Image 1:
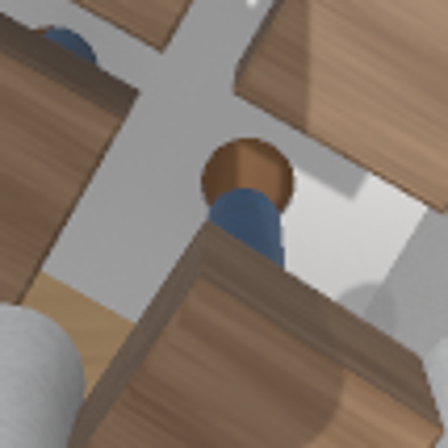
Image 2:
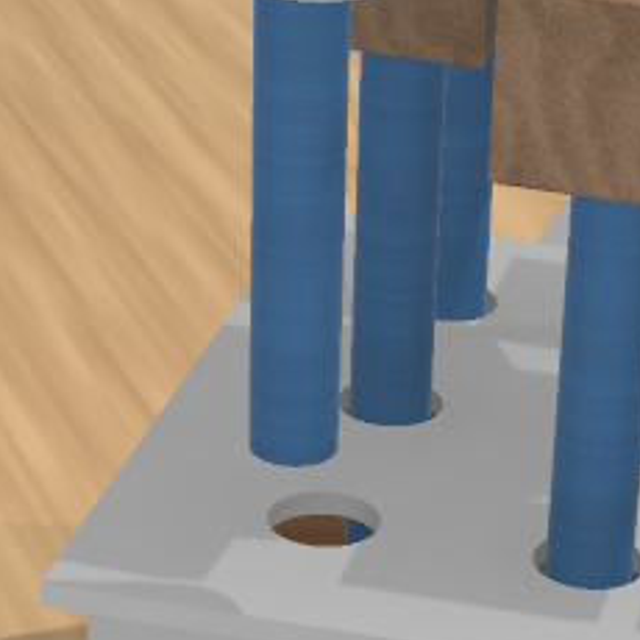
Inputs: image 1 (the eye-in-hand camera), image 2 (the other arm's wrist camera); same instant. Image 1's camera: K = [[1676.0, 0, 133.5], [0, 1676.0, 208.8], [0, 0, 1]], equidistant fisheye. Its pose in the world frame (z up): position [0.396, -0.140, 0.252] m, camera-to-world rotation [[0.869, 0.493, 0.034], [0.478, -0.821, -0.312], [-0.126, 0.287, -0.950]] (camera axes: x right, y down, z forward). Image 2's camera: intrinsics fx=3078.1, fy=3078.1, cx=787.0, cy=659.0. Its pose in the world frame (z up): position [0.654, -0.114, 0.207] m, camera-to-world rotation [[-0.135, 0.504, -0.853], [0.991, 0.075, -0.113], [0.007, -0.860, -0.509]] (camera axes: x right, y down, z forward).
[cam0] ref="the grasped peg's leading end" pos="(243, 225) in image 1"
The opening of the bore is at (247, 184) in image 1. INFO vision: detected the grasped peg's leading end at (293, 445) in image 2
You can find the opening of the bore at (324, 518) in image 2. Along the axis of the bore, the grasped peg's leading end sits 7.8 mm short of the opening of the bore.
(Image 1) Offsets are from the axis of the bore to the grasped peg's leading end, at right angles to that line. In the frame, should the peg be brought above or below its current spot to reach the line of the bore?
Above

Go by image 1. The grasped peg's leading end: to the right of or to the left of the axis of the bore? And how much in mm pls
0.3 mm left
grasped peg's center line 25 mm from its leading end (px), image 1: (243, 284)
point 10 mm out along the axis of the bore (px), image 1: (246, 202)
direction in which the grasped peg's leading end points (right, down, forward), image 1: [0.06, -0.21, 0.98]
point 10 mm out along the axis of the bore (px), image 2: (326, 422)
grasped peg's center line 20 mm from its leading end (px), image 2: (297, 243)
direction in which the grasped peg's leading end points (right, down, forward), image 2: [-0.10, 0.84, 0.53]
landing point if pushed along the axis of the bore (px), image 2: (291, 520)
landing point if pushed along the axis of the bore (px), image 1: (244, 209)

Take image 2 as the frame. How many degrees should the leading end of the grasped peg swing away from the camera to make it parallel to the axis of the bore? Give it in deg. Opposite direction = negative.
-1

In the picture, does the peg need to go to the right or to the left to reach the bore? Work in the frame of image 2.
It needs to go to the right.

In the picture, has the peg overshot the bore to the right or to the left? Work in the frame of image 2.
It has overshot to the left.
